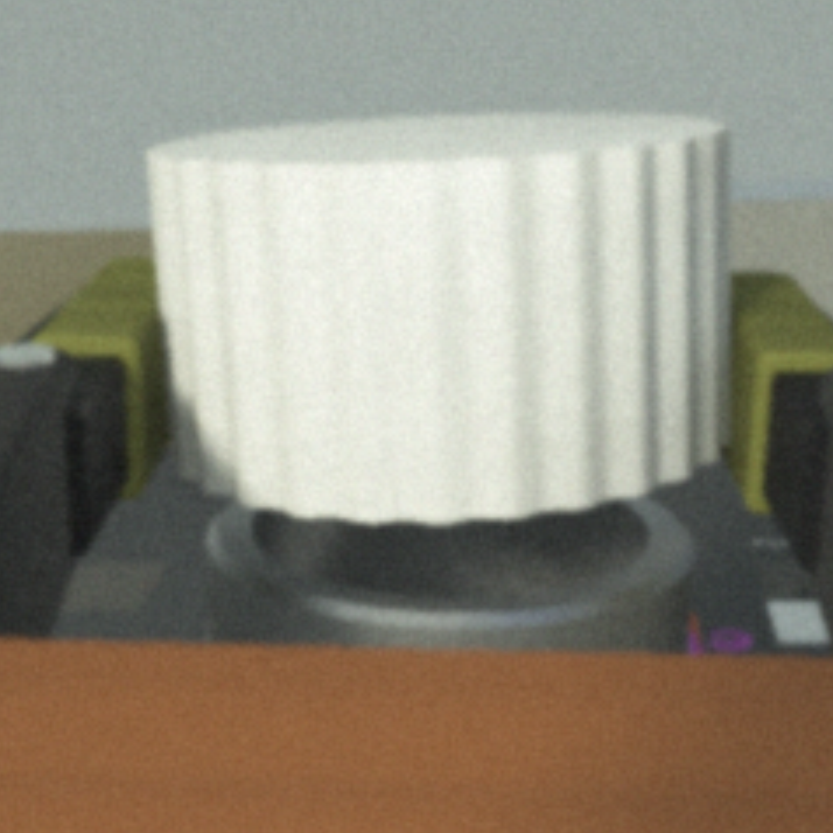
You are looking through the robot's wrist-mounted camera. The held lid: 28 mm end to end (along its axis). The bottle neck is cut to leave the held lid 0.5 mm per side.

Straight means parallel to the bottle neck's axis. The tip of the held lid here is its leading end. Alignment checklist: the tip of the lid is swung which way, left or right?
right

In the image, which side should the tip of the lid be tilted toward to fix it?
Left

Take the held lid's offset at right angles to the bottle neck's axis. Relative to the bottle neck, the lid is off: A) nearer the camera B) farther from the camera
B

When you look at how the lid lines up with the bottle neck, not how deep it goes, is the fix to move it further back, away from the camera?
No

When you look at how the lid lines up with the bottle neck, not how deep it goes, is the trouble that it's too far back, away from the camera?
Yes
